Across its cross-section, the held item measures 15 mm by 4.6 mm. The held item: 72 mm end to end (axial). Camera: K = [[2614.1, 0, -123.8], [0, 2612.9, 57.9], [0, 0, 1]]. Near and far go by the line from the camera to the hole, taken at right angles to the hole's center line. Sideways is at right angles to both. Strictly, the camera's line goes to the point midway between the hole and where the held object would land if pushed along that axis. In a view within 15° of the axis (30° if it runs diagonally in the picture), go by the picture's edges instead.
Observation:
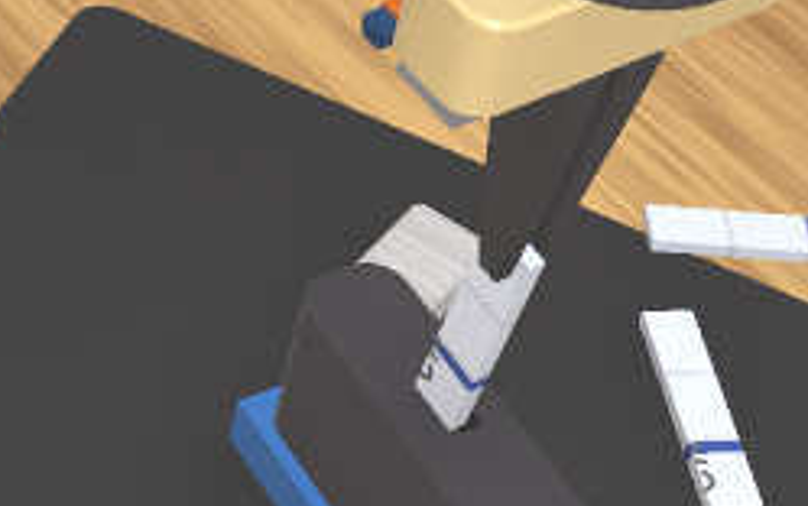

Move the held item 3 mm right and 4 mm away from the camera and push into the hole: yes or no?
No. Swing the held item's back end 5° left and 5° away from the camera, pivoting on its lower end. Roll it 4° clockwise, as seen from its back end. Then make that move, and slide it straight in.

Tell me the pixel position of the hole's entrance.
[452, 404]

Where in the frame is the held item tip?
[438, 406]

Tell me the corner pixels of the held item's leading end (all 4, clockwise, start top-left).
[418, 387], [427, 383], [458, 424], [449, 428]

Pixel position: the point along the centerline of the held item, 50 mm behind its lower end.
[493, 293]

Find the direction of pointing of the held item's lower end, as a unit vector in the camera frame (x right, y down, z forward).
[-0.10, 0.64, 0.76]

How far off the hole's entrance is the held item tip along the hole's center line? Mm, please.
2 mm

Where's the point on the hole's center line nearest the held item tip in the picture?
[453, 399]

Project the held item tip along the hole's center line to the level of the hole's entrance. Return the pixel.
[436, 410]

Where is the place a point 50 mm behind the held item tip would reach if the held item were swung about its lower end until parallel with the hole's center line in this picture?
[479, 274]
